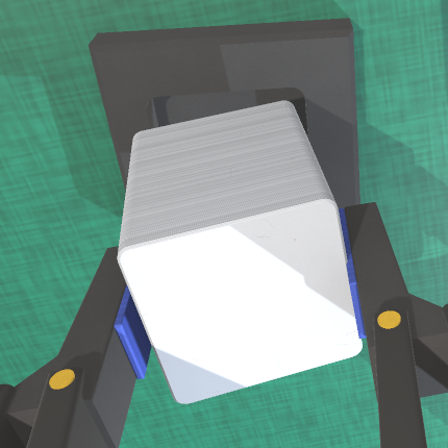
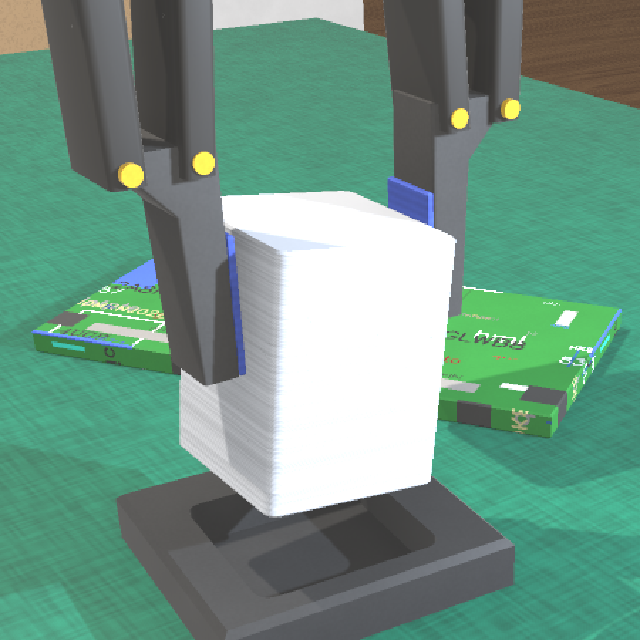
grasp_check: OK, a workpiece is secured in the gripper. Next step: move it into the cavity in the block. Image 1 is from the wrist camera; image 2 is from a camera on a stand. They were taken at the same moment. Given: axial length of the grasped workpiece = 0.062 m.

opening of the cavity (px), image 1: [235, 162]
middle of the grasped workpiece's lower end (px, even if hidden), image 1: [231, 184]
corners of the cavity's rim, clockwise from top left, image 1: [143, 97], [304, 86], [315, 218], [172, 230]
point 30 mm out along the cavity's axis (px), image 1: [229, 209]
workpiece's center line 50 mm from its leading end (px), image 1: [247, 279]
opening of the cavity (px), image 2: [310, 524]
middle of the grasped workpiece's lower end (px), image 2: [304, 463]
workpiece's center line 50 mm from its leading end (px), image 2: [315, 267]
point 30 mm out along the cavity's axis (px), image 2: [303, 420]
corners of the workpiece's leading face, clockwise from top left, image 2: [178, 443], [333, 416], [432, 482], [269, 519]
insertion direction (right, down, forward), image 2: [-0.02, 0.86, 0.52]
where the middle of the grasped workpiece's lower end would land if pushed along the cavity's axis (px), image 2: [308, 522]
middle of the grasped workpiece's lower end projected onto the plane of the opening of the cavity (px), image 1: [234, 158]
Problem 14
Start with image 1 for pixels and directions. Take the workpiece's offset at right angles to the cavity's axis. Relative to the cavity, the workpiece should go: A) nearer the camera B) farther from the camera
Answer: B
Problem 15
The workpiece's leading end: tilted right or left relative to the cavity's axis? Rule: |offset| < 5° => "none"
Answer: left
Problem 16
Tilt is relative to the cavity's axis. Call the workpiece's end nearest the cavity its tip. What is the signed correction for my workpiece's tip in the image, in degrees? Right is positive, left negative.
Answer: 7°
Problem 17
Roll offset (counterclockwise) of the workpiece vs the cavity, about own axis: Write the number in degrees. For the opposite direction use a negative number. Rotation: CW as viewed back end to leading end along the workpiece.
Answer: 6
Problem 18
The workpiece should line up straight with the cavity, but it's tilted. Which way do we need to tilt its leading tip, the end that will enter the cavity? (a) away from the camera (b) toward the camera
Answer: b
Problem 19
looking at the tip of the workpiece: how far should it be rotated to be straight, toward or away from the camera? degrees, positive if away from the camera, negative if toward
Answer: -3°
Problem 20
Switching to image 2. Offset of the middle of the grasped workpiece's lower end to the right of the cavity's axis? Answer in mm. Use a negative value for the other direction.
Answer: -0.5
